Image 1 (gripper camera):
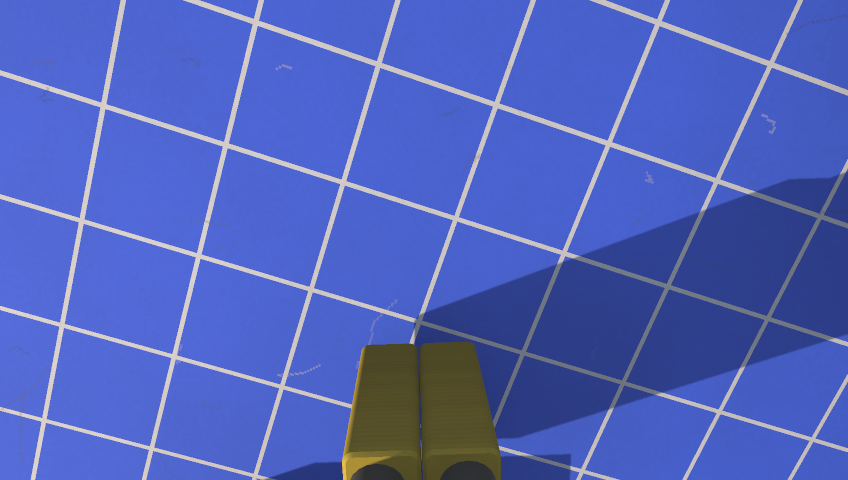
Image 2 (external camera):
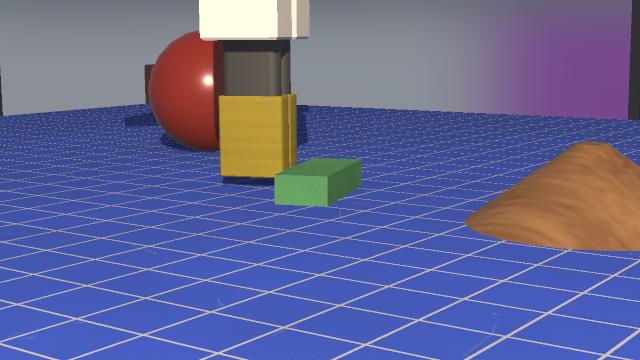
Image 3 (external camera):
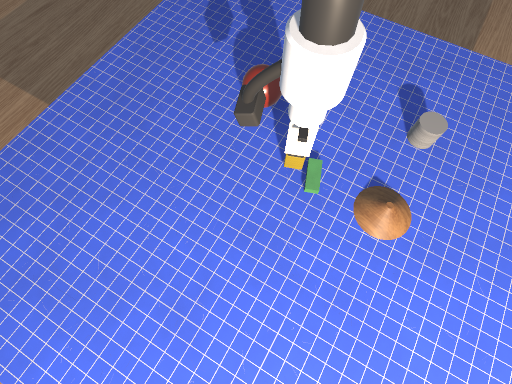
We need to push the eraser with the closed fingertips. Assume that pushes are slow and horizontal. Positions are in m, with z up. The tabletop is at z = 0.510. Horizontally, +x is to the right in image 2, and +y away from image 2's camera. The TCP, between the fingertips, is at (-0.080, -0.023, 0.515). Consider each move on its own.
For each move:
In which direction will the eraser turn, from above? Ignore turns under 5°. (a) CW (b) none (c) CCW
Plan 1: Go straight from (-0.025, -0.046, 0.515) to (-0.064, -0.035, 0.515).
c
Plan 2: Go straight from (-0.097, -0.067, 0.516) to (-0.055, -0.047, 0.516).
c
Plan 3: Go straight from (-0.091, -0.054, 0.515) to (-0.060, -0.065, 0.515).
c
